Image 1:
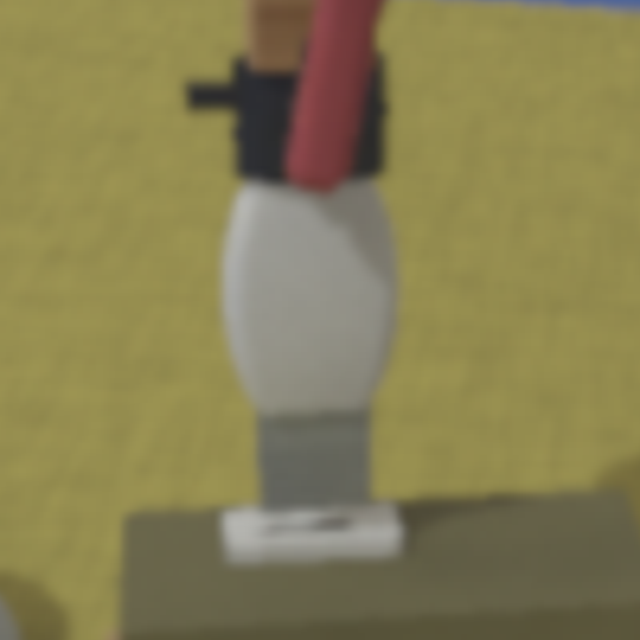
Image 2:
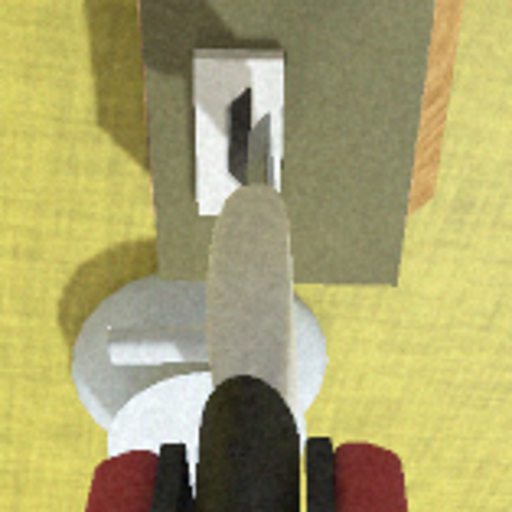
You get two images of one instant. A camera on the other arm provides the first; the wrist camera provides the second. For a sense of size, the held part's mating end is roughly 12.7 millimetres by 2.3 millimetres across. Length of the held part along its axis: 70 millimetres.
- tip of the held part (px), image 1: (313,507)
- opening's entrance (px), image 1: (312,524)
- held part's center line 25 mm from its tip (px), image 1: (312,303)
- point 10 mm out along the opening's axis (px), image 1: (311,446)
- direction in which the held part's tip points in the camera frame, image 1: [-0.06, 0.94, 0.35]
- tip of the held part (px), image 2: (262,161)
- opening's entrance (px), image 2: (238,142)
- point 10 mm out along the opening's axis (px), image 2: (234,198)
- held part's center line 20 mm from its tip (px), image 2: (257,285)
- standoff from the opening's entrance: 3.5 mm
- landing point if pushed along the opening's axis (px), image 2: (263,142)
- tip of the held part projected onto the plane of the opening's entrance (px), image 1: (313,535)

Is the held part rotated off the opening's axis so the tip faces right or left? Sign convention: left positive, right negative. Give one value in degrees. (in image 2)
0

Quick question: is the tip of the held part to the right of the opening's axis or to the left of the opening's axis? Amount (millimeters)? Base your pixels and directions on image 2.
2.7 mm right

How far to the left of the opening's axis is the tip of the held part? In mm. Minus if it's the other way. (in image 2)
-2.7

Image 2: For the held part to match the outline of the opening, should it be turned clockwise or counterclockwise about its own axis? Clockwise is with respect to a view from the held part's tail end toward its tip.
clockwise

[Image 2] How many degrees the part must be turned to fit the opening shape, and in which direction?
5° clockwise
